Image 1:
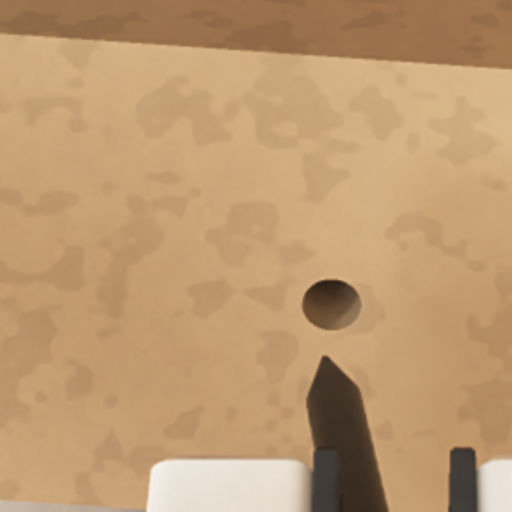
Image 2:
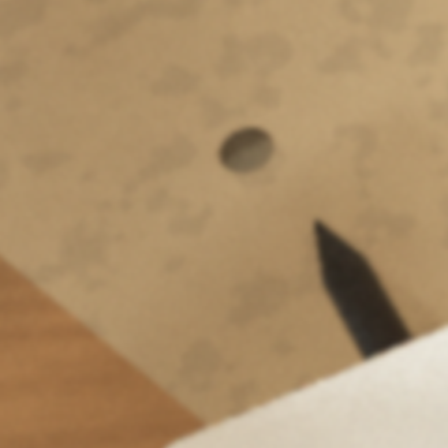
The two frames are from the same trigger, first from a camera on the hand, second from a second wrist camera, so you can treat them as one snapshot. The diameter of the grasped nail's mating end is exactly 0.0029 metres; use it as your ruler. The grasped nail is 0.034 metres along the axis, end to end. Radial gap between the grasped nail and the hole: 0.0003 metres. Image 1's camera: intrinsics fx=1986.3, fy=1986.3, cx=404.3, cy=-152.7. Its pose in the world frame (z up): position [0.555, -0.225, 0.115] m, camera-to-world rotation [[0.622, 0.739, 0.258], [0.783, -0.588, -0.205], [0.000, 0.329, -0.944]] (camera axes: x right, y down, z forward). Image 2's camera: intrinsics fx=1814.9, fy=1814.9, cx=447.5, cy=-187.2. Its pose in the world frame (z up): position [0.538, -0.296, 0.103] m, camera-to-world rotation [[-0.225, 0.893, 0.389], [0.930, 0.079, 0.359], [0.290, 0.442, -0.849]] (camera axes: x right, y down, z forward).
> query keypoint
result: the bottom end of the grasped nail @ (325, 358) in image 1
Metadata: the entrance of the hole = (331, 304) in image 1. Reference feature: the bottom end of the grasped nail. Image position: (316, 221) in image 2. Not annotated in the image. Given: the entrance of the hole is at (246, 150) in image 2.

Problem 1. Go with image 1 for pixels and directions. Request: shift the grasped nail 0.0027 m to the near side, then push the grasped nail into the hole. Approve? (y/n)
No. That move goes the wrong way. Tilt the grasped nail's back end 8 deg left and 5 deg to the far side, pivoting on its tip. Move the grasped nail 0.0027 m to the far side. Then guide it straight in.
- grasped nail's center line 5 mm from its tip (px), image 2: (350, 282)
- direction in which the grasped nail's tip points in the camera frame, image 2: [-0.43, -0.48, 0.77]
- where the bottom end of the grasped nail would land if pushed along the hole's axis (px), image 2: (280, 122)
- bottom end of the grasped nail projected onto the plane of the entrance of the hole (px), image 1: (331, 264)
